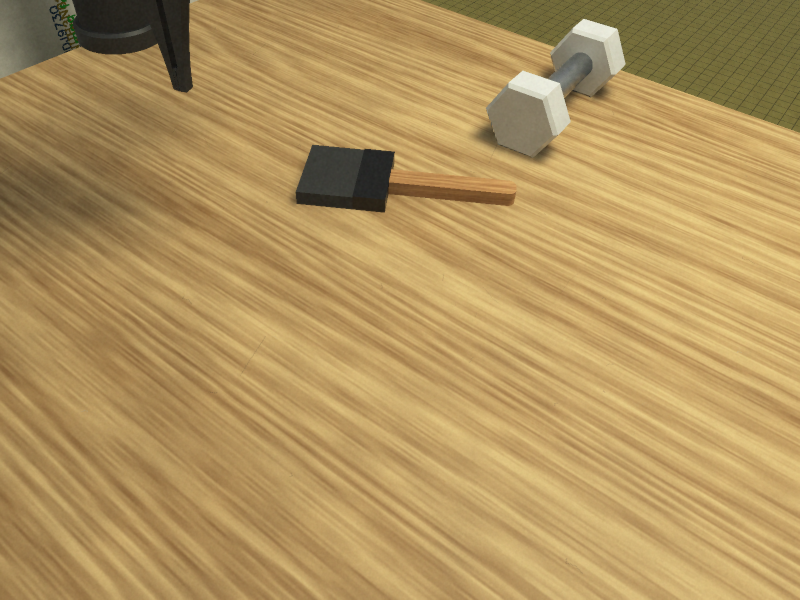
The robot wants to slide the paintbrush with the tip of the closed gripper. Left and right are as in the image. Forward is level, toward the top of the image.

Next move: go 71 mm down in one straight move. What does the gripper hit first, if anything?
Nothing
